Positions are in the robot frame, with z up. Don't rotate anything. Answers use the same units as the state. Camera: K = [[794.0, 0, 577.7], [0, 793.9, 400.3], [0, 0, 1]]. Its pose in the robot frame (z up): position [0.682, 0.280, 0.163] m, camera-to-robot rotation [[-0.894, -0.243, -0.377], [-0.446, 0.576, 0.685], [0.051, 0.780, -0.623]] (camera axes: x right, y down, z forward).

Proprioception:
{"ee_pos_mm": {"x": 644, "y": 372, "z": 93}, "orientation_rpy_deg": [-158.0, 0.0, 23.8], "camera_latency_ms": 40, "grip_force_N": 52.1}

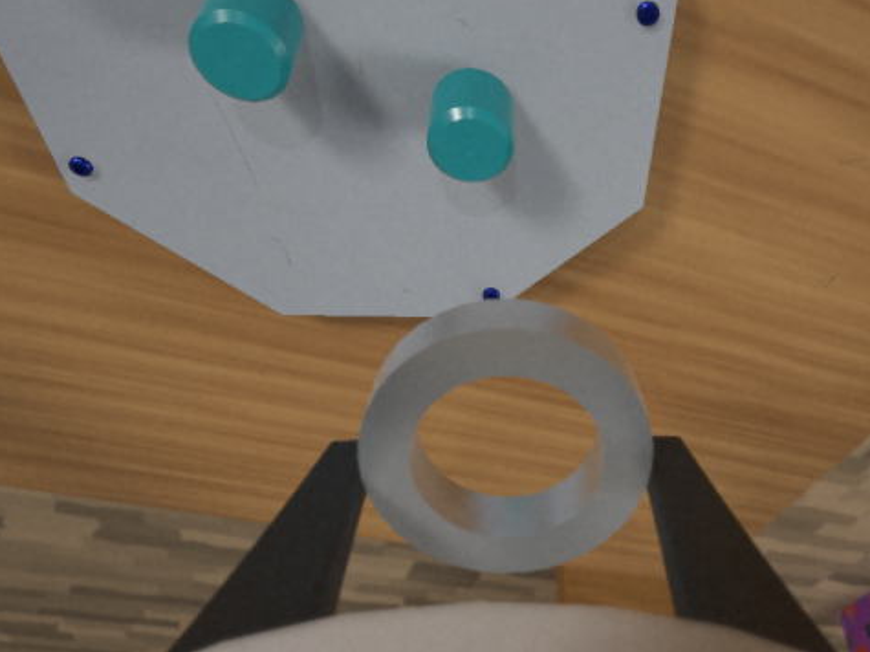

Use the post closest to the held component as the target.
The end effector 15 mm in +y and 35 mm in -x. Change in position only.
{"x": -35, "y": 15, "z": 0}
